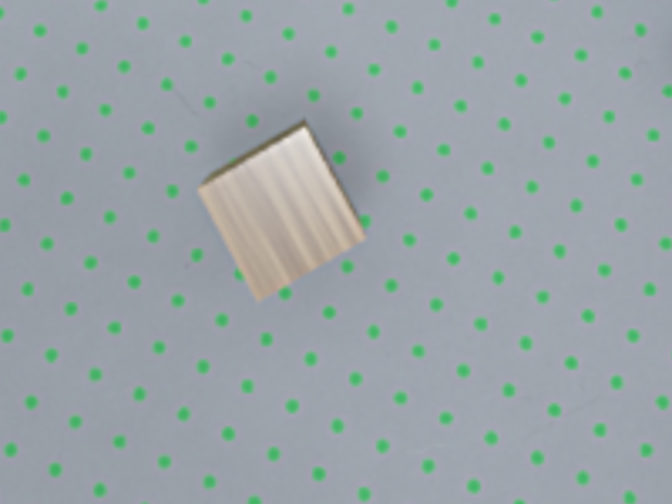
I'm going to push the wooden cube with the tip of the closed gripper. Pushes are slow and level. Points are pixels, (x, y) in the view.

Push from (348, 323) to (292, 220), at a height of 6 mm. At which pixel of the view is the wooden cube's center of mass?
(282, 204)

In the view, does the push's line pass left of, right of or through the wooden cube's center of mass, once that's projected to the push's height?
Through it

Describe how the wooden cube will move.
It slides along with almost no turn.
